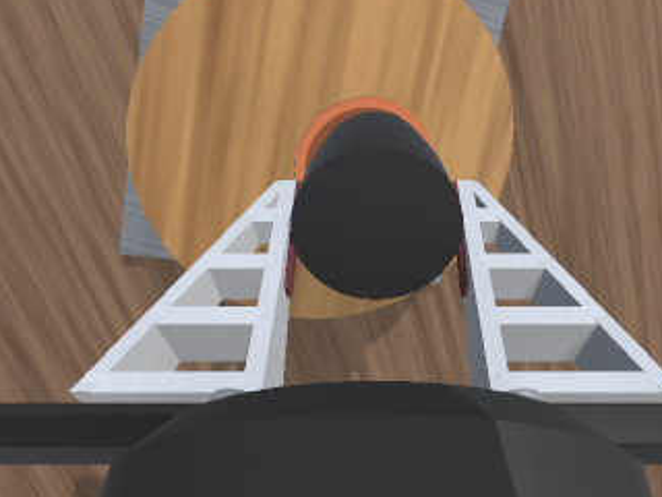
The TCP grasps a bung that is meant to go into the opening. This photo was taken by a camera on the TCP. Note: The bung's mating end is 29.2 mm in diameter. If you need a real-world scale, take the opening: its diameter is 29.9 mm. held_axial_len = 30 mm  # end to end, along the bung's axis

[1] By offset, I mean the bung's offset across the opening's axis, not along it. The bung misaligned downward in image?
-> No
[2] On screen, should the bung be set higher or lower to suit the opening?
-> lower
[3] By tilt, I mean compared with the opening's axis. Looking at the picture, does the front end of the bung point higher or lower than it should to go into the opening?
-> higher
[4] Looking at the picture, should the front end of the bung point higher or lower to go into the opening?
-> lower
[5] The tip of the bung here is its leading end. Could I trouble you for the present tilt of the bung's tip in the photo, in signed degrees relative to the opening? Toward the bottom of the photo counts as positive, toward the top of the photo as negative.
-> -6.2°
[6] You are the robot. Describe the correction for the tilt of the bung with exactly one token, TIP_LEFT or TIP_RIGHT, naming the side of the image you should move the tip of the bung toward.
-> TIP_LEFT
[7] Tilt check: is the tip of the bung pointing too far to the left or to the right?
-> right
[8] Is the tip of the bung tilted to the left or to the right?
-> The tip is tilted to the right.
